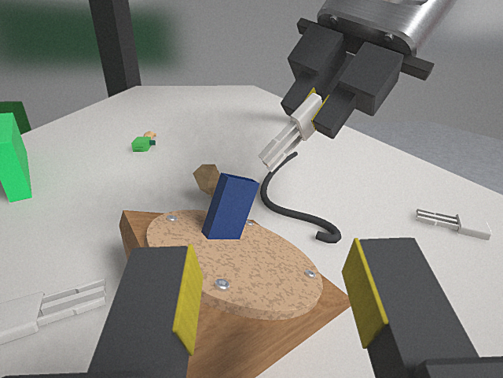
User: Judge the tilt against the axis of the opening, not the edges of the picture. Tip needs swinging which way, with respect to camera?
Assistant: Away from the camera.
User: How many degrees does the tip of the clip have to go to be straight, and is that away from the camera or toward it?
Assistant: 13°, away from the camera
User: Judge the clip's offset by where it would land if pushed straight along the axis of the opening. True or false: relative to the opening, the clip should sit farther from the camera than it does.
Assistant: False
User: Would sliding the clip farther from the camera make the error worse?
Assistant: Yes
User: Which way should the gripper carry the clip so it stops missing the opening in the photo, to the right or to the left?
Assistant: It should carry it to the left.
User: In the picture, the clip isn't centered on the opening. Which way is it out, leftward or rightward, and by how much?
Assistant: Rightward, 10.7 mm
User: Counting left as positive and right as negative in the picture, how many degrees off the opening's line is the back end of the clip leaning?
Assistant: -24°
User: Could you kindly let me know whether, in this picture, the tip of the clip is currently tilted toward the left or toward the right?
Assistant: The tip is tilted toward the left.
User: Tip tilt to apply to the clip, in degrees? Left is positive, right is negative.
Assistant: -24°
